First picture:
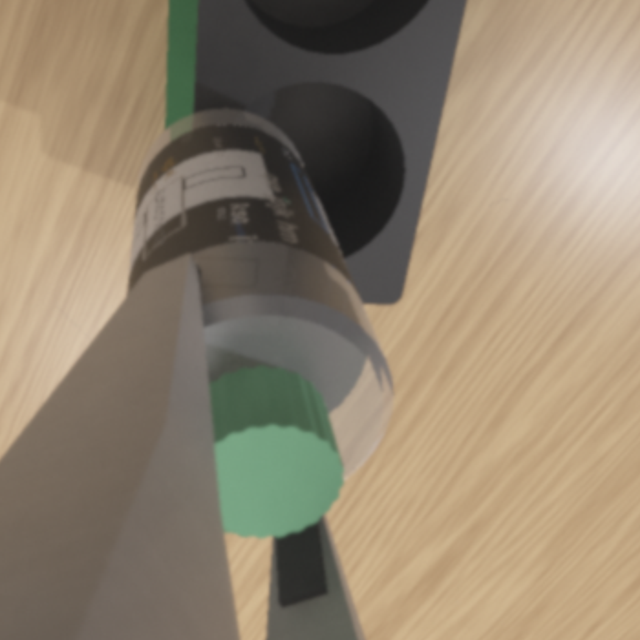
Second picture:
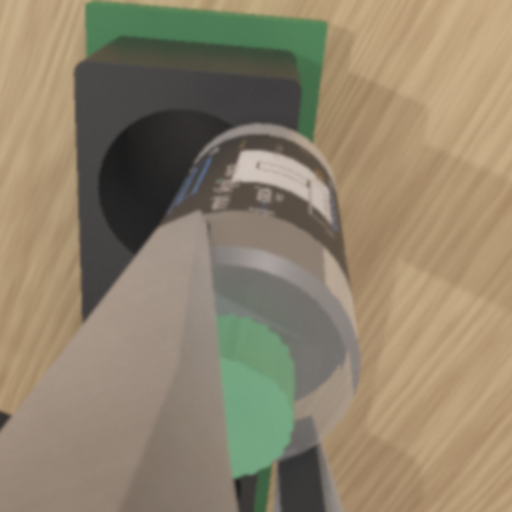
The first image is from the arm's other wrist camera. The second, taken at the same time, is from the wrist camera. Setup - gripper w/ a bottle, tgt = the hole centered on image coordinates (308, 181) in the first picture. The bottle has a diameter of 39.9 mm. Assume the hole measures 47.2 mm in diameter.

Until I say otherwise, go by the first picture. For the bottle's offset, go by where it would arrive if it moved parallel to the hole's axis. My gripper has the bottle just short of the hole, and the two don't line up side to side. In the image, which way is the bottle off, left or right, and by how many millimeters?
Left, 21.0 mm

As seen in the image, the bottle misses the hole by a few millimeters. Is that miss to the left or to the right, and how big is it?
To the left, 21.0 mm

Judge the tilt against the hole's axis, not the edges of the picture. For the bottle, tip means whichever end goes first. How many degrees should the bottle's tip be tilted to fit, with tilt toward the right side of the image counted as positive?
2°

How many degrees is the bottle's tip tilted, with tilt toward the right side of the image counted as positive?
-2°

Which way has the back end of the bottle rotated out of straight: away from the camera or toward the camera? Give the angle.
Away from the camera, 3°

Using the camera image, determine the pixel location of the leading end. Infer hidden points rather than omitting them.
(221, 188)

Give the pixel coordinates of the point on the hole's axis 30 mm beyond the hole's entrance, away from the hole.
(326, 230)

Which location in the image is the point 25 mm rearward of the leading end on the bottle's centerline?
(228, 234)

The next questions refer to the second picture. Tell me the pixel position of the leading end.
(261, 196)

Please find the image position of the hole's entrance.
(184, 195)

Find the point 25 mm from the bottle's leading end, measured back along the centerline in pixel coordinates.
(255, 230)

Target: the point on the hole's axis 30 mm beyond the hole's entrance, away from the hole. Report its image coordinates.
(168, 240)

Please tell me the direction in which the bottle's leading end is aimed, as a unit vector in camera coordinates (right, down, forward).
[0.08, -0.41, 0.91]

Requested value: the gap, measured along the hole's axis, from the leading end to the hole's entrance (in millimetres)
2.4

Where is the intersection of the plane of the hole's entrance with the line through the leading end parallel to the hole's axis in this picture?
(261, 193)

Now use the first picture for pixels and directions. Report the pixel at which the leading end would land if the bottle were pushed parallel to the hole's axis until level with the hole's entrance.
(221, 185)

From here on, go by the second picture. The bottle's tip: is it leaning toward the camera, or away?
away

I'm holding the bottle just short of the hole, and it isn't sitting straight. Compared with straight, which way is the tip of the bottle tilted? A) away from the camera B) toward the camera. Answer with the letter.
A
